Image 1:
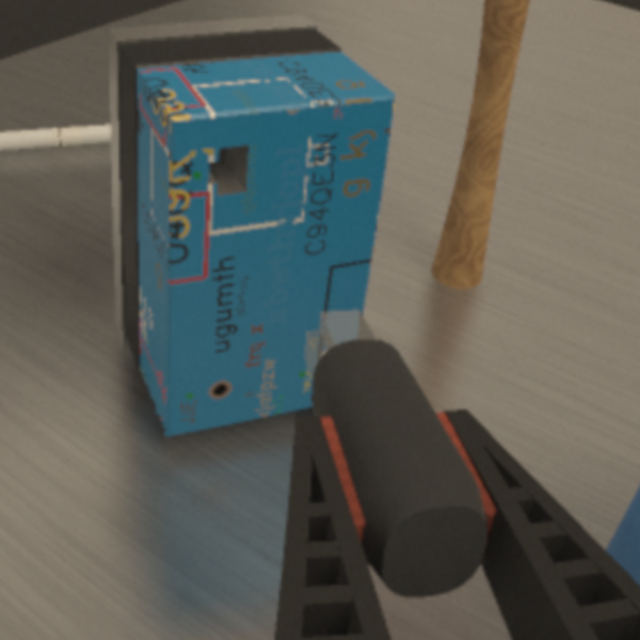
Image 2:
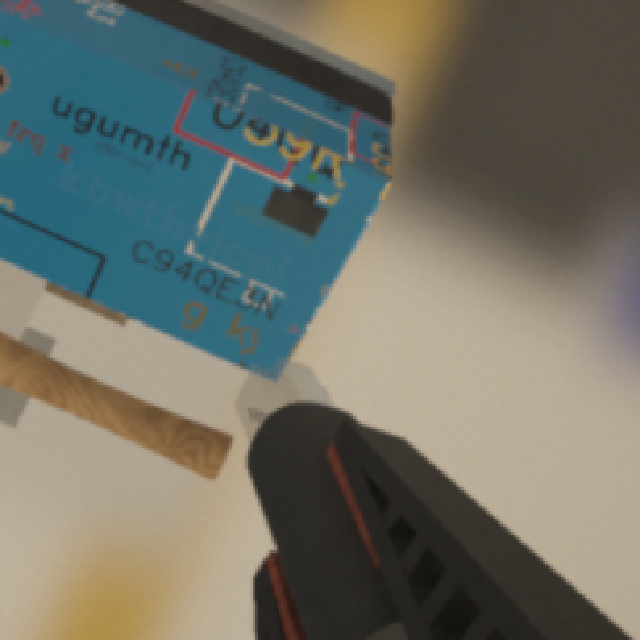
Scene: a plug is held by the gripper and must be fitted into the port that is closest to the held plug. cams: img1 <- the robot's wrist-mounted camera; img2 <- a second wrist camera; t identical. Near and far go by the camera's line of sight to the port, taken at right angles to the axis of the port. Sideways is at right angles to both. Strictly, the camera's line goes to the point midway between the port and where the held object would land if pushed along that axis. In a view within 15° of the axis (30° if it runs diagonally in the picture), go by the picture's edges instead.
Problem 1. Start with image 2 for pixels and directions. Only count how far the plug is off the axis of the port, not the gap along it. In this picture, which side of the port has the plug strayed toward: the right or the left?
It has strayed toward the right.
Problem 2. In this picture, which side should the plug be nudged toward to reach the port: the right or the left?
It should be nudged toward the left.
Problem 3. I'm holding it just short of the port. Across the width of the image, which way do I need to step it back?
To the left.
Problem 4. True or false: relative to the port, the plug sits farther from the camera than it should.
False
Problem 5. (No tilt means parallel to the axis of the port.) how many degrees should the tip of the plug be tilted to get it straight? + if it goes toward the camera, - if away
+10°
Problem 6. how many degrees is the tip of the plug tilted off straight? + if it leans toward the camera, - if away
-10°
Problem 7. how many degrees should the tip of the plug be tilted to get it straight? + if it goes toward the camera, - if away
+10°
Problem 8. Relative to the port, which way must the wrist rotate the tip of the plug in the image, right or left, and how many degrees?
Right, 18 degrees
